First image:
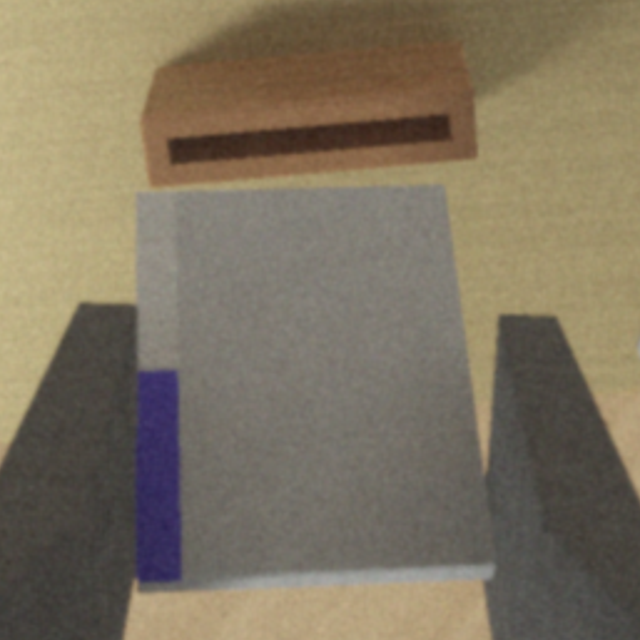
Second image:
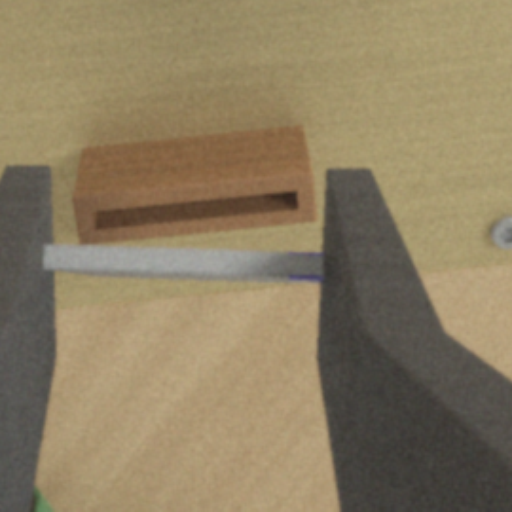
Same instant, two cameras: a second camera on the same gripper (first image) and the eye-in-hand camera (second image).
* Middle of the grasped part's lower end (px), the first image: [290, 194]
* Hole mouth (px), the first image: [309, 139]
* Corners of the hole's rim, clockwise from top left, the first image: [166, 138], [450, 113], [452, 140], [169, 165]
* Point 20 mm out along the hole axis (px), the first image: [307, 232]
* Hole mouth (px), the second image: [195, 210]
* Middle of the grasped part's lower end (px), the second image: [207, 270]
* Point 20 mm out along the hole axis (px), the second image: [195, 300]
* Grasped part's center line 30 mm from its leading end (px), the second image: [183, 261]
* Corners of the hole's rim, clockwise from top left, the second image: [91, 211], [297, 190], [299, 209], [94, 230]
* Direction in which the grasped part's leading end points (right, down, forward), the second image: [0.08, 0.19, 0.98]
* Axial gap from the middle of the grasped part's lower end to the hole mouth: 13 mm
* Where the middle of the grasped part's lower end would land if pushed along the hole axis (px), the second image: [206, 213]
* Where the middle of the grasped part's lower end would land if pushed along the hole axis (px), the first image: [293, 135]
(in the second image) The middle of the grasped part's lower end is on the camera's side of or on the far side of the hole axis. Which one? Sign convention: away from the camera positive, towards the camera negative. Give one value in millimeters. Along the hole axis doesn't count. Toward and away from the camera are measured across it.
0
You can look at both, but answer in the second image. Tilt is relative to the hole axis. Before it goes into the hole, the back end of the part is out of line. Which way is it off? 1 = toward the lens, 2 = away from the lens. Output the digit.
1
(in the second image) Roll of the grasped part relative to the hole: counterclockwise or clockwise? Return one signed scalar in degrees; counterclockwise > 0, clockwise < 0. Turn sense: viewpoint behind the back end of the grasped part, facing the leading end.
-7
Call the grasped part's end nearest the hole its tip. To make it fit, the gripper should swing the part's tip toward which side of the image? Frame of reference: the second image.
Left
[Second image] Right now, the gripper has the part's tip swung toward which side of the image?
Right
